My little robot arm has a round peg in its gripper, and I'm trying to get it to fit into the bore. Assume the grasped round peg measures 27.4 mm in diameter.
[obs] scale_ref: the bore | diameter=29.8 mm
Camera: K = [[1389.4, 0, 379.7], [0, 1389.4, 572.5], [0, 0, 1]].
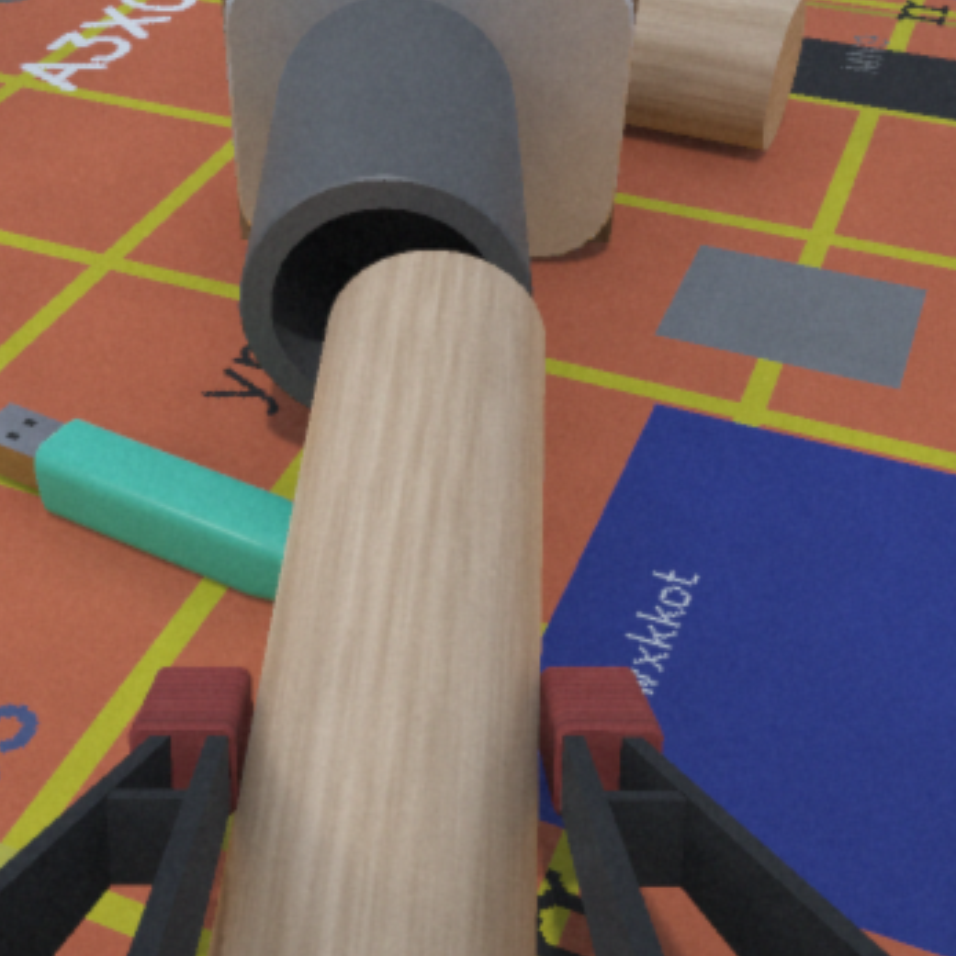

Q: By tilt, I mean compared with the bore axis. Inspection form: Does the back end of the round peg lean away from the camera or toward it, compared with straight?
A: The back end leans 4° away from the camera.
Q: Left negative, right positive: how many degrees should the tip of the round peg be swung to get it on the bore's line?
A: -3°
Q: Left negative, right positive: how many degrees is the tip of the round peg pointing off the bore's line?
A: 3°
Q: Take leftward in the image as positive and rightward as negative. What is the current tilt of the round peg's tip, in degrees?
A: -3°
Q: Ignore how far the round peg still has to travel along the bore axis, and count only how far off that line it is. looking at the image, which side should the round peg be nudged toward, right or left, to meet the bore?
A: left
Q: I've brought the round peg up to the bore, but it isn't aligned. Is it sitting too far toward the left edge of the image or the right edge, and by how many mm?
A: The right edge, 6 mm
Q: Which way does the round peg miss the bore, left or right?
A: right
